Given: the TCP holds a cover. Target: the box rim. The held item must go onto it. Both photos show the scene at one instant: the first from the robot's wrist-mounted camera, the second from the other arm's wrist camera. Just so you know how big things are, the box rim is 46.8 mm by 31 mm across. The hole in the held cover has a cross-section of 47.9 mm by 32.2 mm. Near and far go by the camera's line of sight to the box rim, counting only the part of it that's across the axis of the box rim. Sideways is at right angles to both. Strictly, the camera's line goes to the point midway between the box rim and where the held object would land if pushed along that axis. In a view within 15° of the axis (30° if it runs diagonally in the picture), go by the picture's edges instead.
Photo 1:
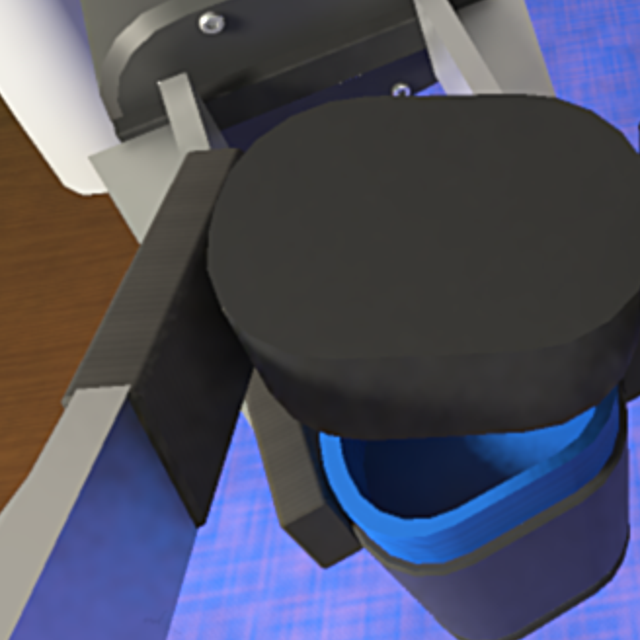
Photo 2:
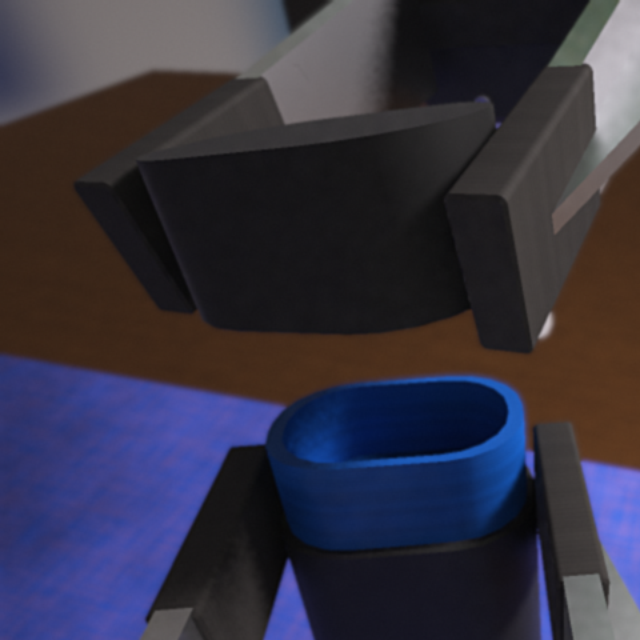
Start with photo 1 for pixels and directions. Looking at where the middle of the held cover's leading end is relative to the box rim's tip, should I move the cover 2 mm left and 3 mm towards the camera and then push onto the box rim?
Not yet. Tilt the cover's rear end 5° left, pivoting on its leading end. Turn it 24° counterclockwise, as seen from its rear end. Then make that move, and guide it straight on.
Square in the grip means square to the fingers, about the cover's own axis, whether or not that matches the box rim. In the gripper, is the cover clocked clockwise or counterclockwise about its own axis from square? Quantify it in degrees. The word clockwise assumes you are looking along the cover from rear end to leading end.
0°
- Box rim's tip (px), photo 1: (471, 399)
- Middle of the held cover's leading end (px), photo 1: (452, 306)
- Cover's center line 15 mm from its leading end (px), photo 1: (443, 249)
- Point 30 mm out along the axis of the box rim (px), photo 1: (440, 319)
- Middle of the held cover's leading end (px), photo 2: (358, 287)
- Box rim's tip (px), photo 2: (397, 417)
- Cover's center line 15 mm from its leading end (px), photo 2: (332, 192)
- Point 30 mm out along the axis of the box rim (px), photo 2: (371, 258)
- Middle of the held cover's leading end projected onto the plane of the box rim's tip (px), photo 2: (383, 426)
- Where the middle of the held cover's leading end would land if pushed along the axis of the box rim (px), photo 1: (477, 377)
